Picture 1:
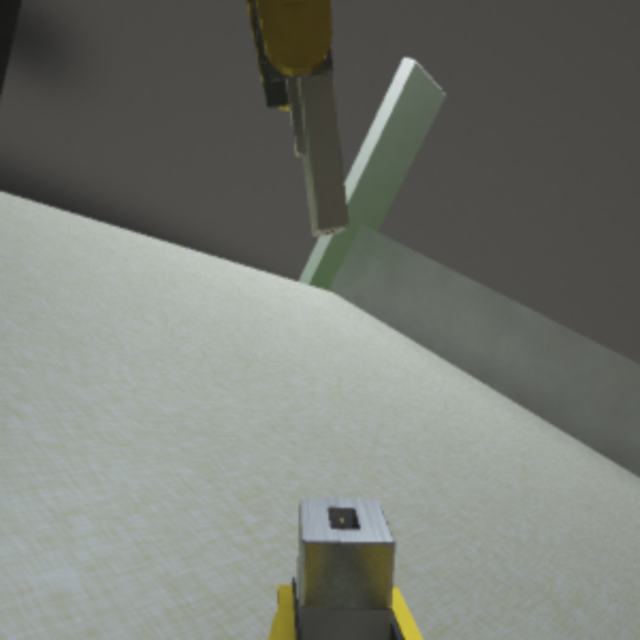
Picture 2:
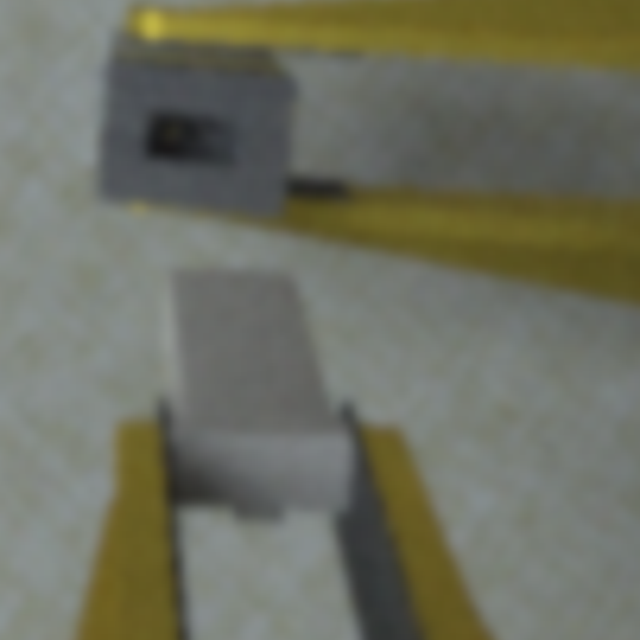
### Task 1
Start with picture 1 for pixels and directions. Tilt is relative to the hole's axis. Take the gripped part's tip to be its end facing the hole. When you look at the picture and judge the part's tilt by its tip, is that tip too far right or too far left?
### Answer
The tip is too far right.

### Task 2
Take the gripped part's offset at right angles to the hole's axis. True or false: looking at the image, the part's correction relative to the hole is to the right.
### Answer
True
